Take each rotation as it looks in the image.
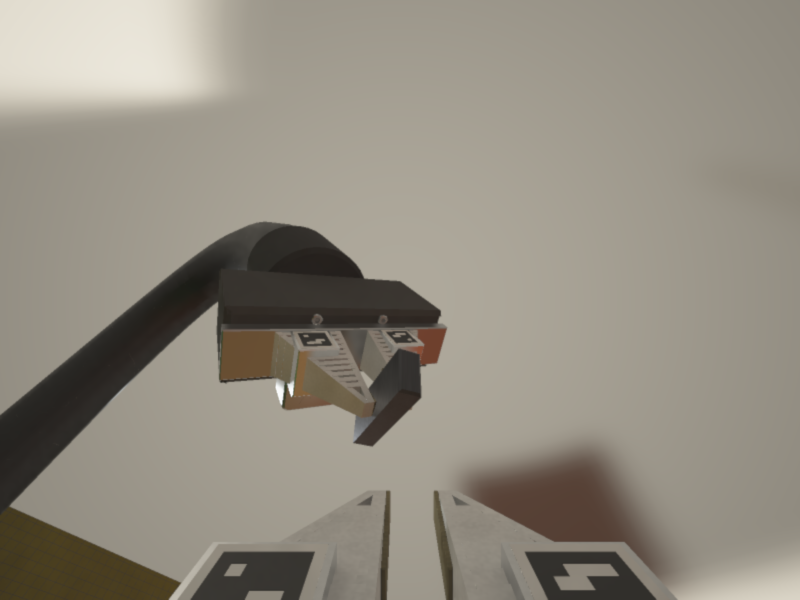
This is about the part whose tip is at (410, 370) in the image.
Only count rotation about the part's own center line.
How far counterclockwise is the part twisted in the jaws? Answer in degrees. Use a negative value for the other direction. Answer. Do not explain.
-20
